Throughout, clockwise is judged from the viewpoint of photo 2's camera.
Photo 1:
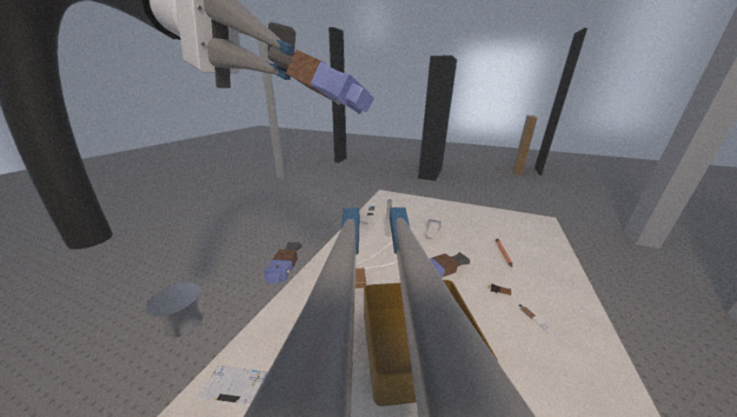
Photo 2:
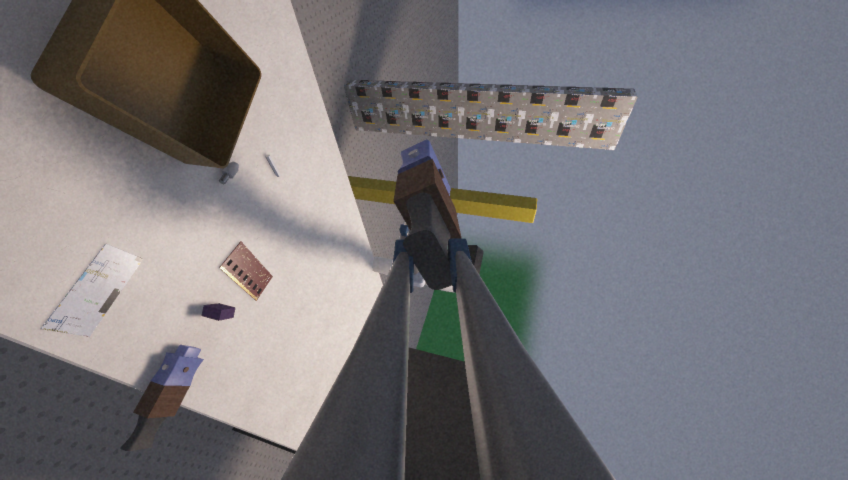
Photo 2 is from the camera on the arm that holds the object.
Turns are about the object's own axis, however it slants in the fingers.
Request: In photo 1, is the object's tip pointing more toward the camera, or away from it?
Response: Toward
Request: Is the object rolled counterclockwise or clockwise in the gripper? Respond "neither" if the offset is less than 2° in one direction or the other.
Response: Counterclockwise
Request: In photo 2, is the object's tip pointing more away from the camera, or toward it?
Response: Away
